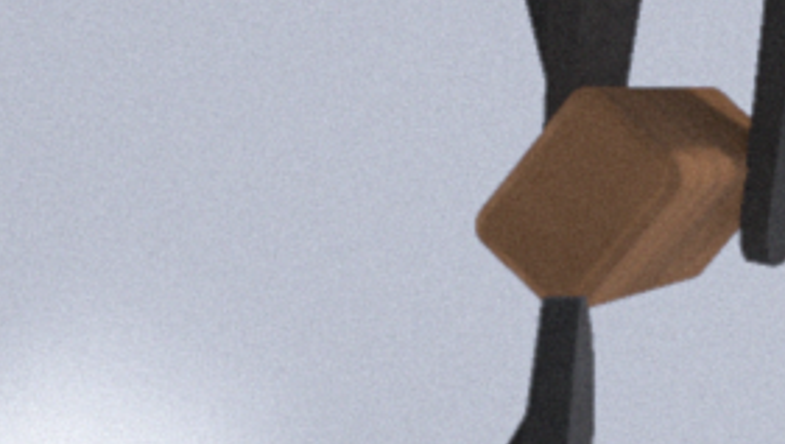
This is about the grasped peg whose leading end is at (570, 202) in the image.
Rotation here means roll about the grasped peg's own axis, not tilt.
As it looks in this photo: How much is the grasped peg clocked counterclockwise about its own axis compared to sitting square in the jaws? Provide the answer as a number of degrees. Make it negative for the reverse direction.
-31

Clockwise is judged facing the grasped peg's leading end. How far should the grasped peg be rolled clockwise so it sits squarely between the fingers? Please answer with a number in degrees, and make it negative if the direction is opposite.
-31

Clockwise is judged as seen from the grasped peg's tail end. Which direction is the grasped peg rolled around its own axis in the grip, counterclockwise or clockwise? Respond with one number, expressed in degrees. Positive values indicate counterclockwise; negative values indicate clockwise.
31
